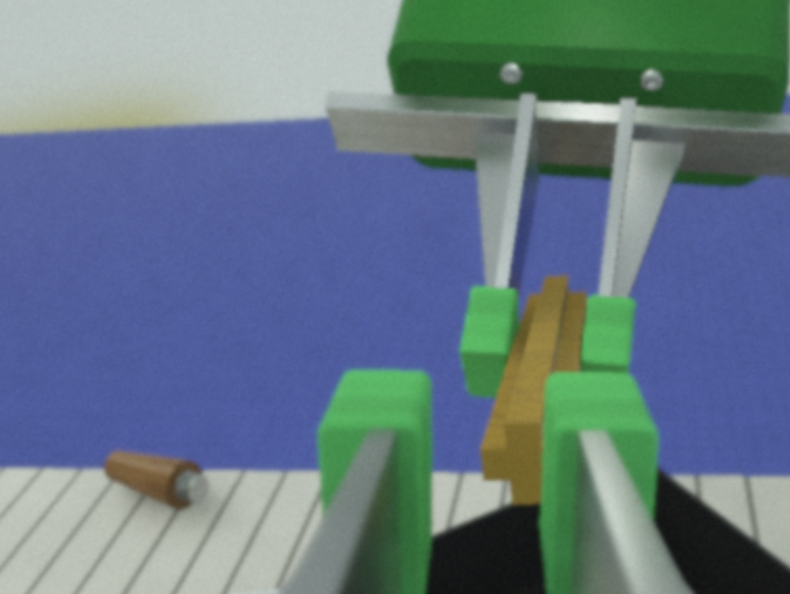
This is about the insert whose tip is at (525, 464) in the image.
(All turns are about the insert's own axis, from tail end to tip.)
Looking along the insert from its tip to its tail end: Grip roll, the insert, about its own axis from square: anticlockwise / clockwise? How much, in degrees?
8° anticlockwise
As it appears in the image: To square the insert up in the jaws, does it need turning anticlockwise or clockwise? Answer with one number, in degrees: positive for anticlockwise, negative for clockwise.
-8
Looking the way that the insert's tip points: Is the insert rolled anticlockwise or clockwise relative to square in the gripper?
Clockwise
